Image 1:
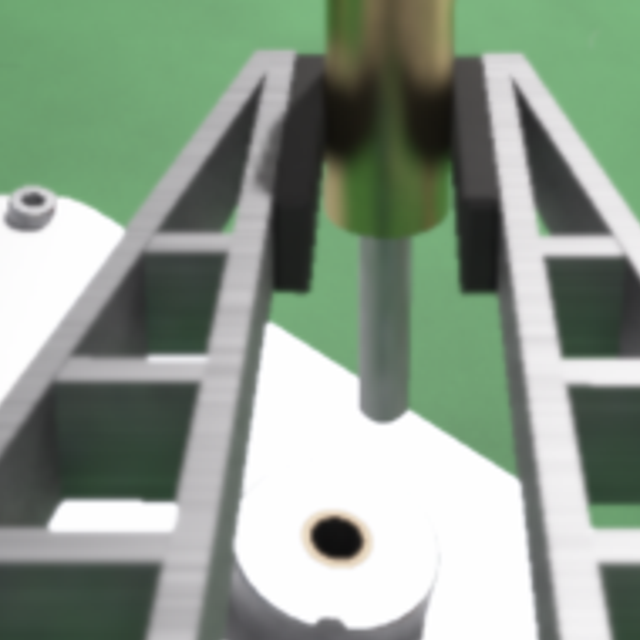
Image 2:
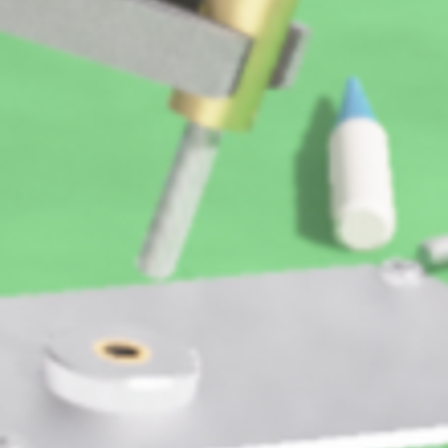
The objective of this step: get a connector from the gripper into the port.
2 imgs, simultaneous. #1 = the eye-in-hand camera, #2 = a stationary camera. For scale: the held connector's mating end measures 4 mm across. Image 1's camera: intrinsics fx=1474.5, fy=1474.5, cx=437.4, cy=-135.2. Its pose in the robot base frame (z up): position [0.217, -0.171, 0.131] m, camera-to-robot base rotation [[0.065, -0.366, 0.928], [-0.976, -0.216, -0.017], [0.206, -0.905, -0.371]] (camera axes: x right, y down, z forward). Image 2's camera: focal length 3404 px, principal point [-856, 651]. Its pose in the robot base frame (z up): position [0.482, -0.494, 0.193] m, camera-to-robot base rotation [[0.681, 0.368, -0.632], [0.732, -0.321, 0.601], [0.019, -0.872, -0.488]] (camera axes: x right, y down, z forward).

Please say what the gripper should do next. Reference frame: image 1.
Swing the connector's top 11° to the right and 4° toward the viewer, pivoting on its tip. Move the connector 1.2 mm to the left and 2.8 mm toward the viewer. Then push it straight in.
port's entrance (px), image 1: [337, 538]
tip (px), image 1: [383, 414]
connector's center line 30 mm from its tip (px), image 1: [389, 55]
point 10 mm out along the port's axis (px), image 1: [361, 441]
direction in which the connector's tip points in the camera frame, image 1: [-0.02, 0.96, 0.29]
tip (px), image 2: [151, 273]
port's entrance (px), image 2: [121, 351]
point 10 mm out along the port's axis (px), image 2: [136, 267]
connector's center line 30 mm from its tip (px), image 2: [247, 8]
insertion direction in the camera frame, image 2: [-0.02, 0.87, 0.49]
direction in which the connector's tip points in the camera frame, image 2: [-0.21, 0.88, 0.42]
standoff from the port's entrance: 10.6 mm
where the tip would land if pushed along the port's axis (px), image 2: [135, 362]
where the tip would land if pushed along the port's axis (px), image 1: [357, 515]
